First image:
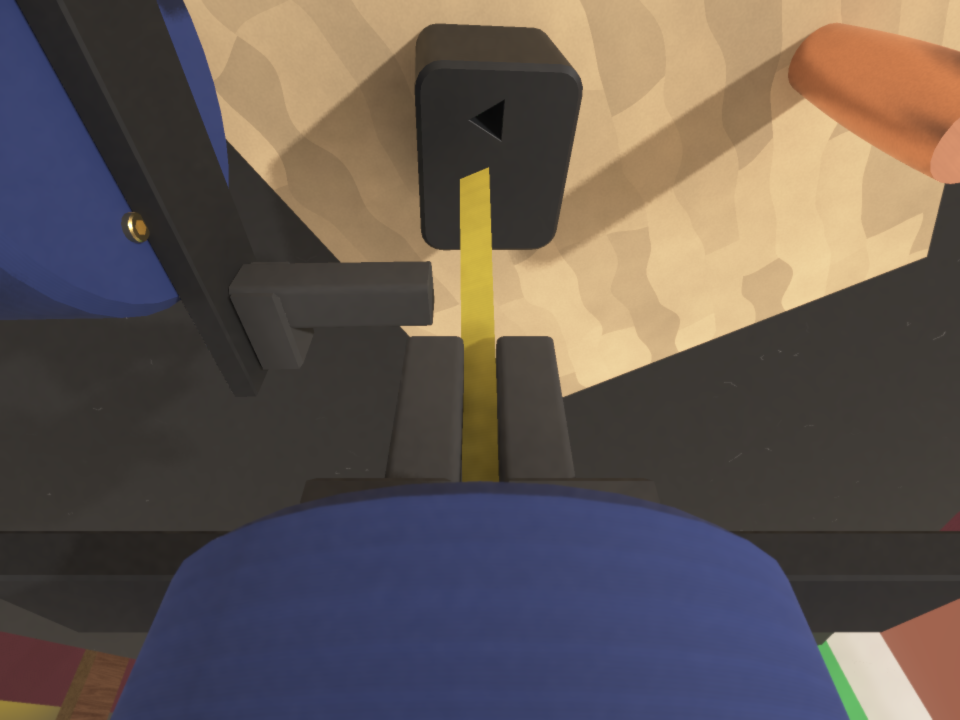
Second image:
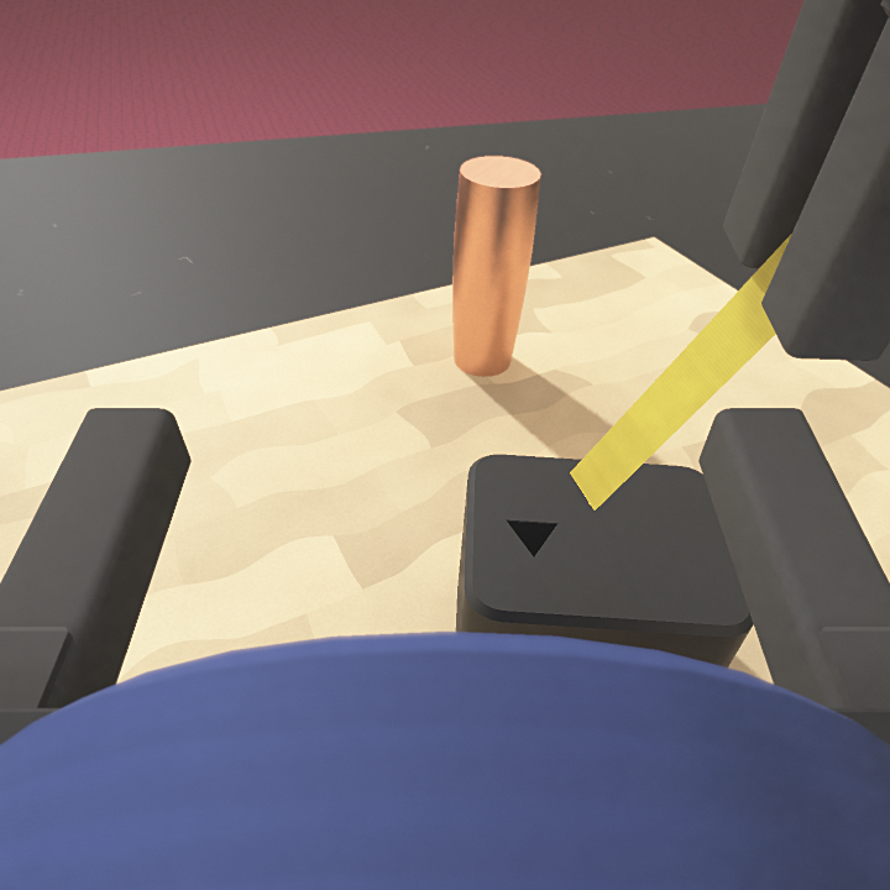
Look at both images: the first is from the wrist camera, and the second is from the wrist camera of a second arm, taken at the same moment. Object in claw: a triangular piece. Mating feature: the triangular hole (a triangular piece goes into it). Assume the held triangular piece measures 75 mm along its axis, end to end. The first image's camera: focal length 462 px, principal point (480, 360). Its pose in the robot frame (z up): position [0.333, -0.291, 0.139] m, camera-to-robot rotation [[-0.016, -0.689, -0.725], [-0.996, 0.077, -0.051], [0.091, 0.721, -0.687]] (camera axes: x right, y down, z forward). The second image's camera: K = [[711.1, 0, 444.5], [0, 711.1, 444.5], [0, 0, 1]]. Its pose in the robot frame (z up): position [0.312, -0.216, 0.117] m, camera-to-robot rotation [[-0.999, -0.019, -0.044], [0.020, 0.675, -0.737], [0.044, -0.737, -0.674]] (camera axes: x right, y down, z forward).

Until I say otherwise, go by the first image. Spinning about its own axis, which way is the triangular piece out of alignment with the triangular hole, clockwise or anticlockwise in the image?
It's out anticlockwise.
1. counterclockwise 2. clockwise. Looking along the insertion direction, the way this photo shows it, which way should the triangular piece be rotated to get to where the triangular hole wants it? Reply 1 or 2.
2
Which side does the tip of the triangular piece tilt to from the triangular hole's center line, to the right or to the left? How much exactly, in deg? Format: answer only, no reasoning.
9.2° right
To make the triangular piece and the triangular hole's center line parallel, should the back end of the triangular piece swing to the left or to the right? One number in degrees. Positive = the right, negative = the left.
9.2
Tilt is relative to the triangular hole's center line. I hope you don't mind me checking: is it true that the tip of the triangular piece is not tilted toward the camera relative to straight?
No
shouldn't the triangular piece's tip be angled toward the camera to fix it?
no
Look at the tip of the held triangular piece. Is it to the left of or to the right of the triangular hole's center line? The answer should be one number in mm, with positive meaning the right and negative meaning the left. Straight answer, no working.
-7
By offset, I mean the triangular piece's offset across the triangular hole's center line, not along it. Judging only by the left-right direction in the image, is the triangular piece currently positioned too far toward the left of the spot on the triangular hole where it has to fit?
Yes
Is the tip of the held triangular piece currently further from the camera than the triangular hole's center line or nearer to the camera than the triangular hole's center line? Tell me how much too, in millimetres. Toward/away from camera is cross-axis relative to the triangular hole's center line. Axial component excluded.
6 mm further
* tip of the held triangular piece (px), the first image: (478, 178)
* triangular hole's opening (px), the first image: (491, 120)
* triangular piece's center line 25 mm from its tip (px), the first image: (481, 266)
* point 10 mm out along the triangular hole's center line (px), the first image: (496, 135)
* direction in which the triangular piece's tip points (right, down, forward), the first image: [-0.02, -0.94, 0.35]
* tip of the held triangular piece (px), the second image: (589, 491)
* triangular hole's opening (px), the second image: (532, 533)
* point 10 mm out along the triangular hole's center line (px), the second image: (539, 497)
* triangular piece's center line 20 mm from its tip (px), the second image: (663, 415)
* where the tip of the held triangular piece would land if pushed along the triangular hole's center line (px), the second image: (573, 554)
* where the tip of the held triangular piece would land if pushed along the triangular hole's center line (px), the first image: (473, 149)
